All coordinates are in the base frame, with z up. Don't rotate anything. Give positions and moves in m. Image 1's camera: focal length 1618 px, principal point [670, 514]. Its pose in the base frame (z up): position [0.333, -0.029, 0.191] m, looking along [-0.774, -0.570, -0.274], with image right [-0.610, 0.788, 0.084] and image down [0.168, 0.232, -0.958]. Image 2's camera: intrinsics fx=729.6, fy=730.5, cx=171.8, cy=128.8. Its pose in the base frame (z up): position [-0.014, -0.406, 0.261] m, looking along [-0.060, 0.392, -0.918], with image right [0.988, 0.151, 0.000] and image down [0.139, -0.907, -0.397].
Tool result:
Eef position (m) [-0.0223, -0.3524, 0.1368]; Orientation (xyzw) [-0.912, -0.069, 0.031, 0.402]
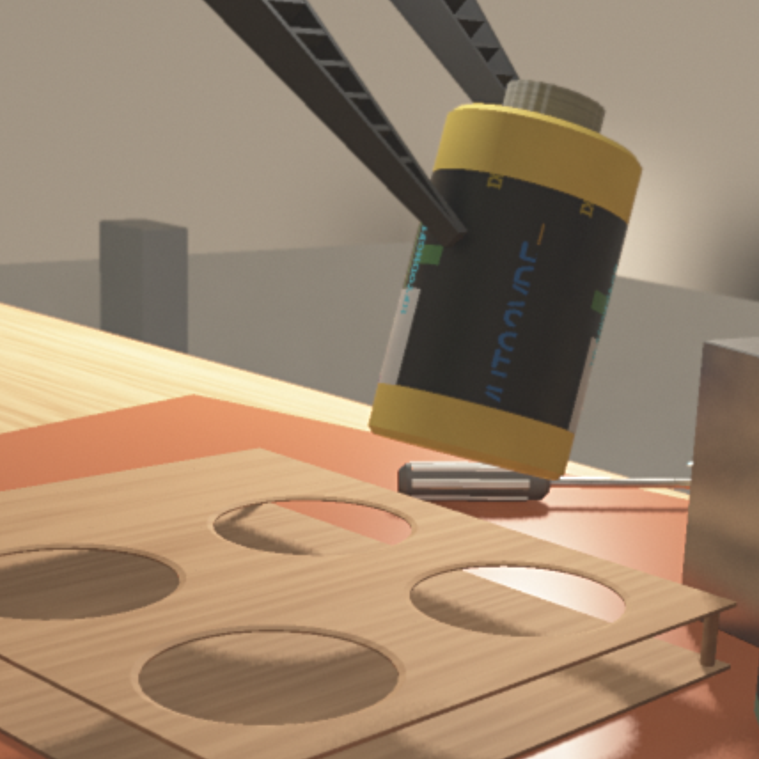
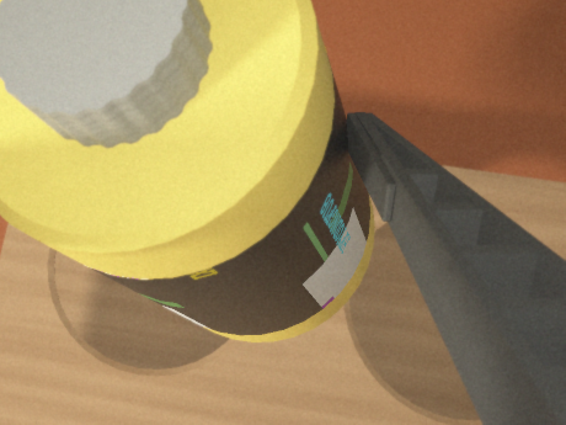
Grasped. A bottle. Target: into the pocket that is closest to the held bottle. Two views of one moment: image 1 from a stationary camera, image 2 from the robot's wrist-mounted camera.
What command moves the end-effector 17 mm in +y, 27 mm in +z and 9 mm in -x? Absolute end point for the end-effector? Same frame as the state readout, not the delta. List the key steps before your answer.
Now at [-0.0223, -0.3524, 0.1368]
Move by [-0.0090, 0.0170, 0.0270]
x: -0.0223 - 0.0090 = -0.0313
y: -0.3524 + 0.0170 = -0.3354
z: 0.1368 + 0.0270 = 0.1638
So: [-0.0313, -0.3354, 0.1638]
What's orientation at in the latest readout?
[-0.912, -0.069, 0.031, 0.402]
